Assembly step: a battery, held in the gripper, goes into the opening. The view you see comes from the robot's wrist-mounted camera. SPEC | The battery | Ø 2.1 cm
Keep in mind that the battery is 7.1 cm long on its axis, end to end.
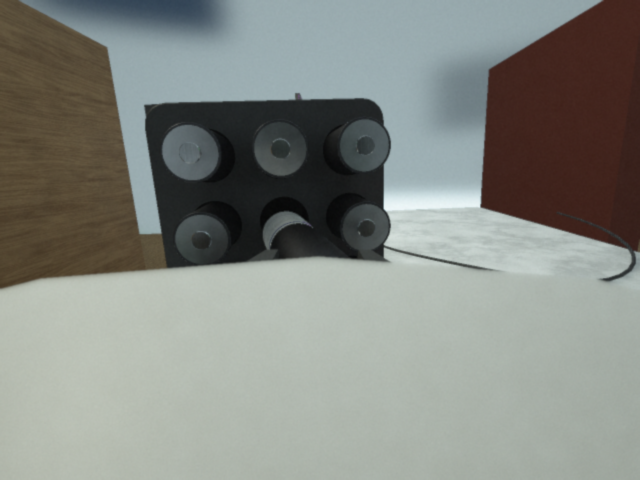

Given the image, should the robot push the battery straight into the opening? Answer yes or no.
No. Swing the battery's tail end 8° left, pivoting on its tip. Shift the battery 5.1 mm toward the top of the picture. Then push it straight in.

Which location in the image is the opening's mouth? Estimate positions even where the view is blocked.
[284, 221]

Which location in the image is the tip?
[285, 233]

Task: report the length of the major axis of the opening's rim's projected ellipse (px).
49 px

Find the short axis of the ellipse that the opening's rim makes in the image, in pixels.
48 px

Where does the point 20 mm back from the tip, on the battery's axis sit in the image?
[293, 244]

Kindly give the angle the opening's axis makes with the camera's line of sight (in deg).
10°

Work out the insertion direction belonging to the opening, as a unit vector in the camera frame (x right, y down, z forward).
[-0.13, -0.20, 0.97]

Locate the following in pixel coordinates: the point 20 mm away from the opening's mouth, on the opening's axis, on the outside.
[285, 229]

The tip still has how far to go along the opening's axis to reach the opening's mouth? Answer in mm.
Can't tell exactly from nearly end-on: probably 0 to 10 mm. A look from the side would help.

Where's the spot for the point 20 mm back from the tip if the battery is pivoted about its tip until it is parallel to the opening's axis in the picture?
[286, 244]

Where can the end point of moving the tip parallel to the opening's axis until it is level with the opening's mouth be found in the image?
[285, 231]

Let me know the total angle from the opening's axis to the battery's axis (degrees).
8°
